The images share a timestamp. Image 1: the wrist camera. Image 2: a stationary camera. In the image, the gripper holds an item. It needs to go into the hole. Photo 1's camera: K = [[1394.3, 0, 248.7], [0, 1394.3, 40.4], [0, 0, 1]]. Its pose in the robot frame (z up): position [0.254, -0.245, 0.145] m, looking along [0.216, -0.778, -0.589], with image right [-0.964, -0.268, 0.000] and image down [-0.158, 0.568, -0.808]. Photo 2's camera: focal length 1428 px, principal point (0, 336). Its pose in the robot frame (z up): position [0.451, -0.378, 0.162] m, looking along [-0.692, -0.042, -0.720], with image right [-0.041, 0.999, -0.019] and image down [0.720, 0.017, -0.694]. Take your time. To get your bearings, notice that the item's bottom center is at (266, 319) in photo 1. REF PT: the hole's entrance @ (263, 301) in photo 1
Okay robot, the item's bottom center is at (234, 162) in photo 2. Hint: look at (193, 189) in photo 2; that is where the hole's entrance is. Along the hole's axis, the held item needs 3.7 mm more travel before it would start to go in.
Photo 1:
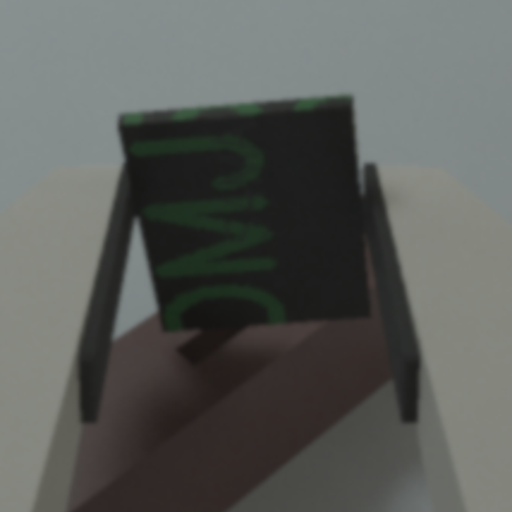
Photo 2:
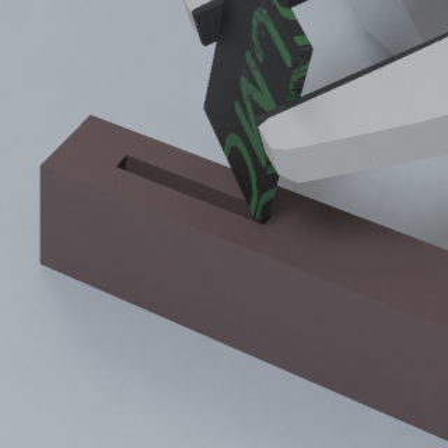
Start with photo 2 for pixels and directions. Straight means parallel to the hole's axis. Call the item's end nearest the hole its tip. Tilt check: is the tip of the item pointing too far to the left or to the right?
left
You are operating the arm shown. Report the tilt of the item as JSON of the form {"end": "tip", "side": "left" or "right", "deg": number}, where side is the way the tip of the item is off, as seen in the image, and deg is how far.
{"end": "tip", "side": "left", "deg": 4}
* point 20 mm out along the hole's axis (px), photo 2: (204, 80)
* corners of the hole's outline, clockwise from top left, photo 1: (174, 349), (326, 243), (346, 257), (193, 366)
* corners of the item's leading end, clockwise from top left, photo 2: (203, 109), (215, 107), (268, 218), (254, 220)
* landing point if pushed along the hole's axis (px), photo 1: (266, 341)
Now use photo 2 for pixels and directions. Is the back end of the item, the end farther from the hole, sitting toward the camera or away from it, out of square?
Toward the camera
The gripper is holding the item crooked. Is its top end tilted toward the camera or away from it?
toward
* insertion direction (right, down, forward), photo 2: [0.02, 0.69, 0.72]
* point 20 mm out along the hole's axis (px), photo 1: (264, 176)
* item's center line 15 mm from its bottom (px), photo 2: (251, 86)
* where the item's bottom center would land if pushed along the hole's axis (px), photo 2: (232, 181)
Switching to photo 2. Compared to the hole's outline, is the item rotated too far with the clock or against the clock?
with
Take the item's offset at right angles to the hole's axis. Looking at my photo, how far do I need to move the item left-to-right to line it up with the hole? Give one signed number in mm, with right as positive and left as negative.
-5.6 mm
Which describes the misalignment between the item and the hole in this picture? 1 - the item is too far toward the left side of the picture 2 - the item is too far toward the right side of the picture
2
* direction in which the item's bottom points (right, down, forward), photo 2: [-0.04, 0.62, 0.78]
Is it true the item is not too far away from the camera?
No
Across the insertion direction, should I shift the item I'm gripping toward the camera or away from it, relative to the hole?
I should shift it toward the camera.
